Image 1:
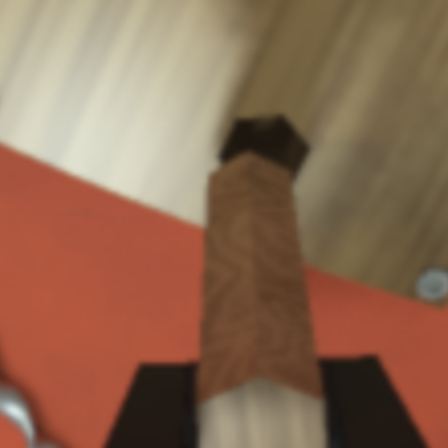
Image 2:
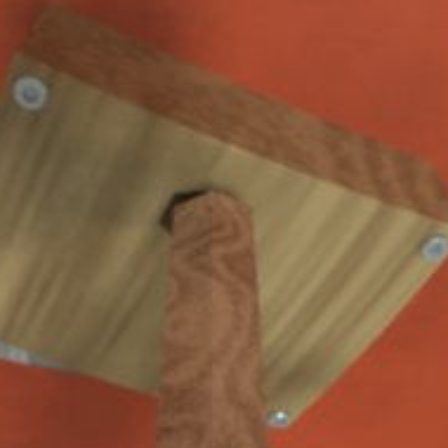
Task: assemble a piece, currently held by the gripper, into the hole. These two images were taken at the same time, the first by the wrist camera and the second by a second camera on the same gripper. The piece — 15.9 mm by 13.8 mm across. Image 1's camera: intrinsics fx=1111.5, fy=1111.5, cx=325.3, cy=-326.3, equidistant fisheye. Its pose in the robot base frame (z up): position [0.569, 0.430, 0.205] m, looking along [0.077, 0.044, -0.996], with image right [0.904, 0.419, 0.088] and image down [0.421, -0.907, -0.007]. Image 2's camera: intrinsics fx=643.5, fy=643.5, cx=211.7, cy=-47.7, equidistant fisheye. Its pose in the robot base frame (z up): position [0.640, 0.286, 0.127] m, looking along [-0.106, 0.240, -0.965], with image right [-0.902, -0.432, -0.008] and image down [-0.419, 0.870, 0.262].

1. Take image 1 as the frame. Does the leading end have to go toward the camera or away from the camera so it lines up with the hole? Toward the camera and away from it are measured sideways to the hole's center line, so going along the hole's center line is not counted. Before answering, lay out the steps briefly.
Image 1: leading end at [250, 194], hole at [263, 153]
Image 2: leading end at [213, 223], hole at [199, 219]
Let g be the gap along the axis, d the offset away from image 1's camera, and s the offset to the right in image 1
s ≈ -2.8 mm
In image 1 it looks 6.8 mm out along the axis: 0.41 g + 0.91 d + 0.02 s = 6.8
In image 2 it looks 0.6 mm out along the axis: 0.63 g - 0.77 d + 0.06 s = 0.6
Solving: g = 6.7 mm, d = 4.5 mm
=> toward

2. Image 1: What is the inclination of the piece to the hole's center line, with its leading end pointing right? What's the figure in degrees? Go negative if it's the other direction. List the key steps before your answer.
Leading end at [250, 194]
50 mm back along its center line: [257, 351]
If it were straight, that would be at [260, 362]
The difference has a component of 1.9 px left
At about 8.05 px/mm, that's 1.9 / 8.05 = 0.2 mm
Its tail end leans asin(0.2 / 50) = 0° that way
=> 0

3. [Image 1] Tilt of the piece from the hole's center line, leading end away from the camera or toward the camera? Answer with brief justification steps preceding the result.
If it were straight, the piece would be seen about 26° from end-on
It's seen about 24° from end-on
Its tail end leans 26 - 24 = 2° toward the camera, so its leading end points away from the camera
=> away

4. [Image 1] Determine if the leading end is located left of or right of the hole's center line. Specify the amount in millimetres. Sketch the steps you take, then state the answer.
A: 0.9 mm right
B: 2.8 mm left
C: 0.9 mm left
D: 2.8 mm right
Leading end at [250, 194], hole at [263, 153]
Gap along the axis ≈ 6.7 mm
Pushed straight in, it lands at [249, 177]
Its miss has a component of 16.5 px left
Scale that way ≈ 5.87 px/mm
Offset = 16.5 / 5.87 = 2.8 mm
=> B
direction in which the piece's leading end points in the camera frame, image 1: [-0.08, 0.04, 1.00]
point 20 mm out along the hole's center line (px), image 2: [196, 291]
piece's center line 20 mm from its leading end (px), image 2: [212, 304]
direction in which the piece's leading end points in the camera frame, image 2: [0.00, -0.30, 0.95]
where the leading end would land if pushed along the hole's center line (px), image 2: [213, 201]
